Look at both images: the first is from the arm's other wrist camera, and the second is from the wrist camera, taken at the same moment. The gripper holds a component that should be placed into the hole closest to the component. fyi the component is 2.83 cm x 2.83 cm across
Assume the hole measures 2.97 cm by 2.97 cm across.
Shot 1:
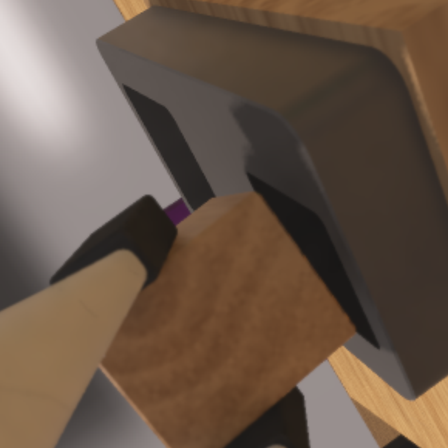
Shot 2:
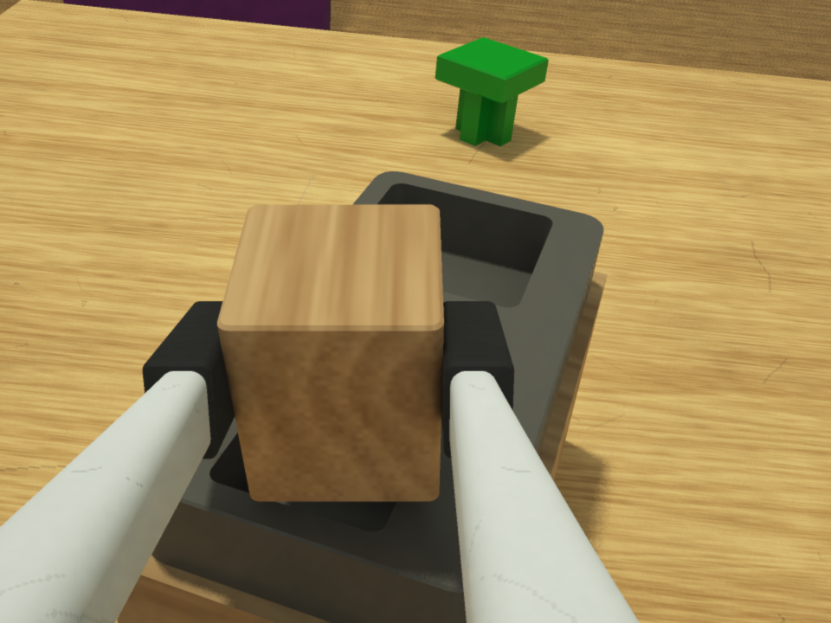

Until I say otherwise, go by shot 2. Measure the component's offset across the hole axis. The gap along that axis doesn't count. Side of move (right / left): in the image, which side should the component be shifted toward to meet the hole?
Left

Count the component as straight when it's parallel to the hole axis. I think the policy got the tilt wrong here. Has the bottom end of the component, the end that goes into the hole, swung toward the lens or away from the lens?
away

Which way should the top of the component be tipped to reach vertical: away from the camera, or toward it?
away

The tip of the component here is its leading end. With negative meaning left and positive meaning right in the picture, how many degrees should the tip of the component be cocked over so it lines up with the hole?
-5°

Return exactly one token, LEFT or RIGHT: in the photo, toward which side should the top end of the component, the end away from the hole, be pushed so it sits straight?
RIGHT

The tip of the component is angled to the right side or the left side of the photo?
It is angled to the right side.

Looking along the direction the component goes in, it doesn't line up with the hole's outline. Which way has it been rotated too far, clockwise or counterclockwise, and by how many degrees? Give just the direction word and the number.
counterclockwise 19

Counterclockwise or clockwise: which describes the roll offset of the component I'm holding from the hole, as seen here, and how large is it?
Counterclockwise, 19°.

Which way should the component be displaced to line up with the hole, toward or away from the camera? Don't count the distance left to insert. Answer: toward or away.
away
